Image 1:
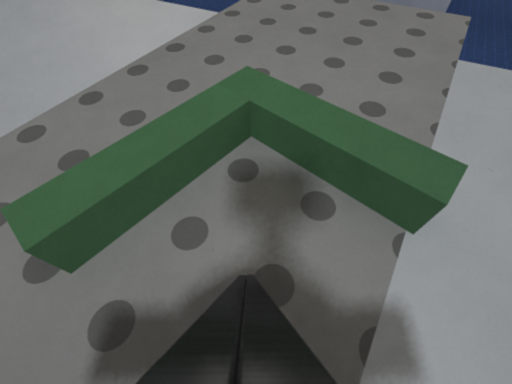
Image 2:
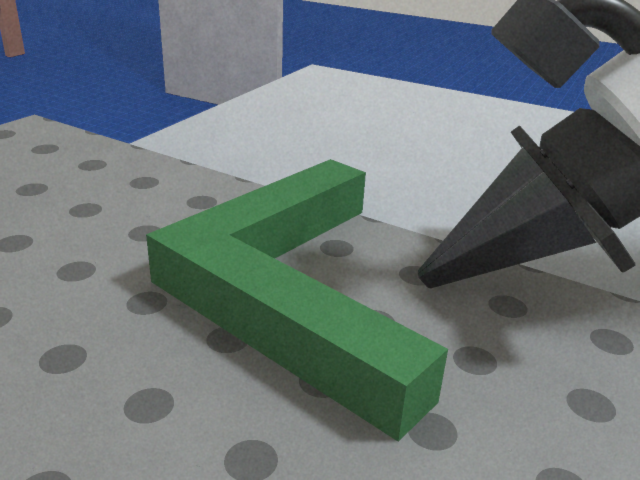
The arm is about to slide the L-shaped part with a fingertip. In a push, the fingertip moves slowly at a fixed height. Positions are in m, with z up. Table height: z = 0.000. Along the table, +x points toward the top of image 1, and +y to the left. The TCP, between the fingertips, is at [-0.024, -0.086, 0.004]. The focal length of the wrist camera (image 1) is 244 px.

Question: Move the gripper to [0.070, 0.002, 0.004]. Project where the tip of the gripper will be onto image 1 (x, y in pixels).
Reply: [114, 134]

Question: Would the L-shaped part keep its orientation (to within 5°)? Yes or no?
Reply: No
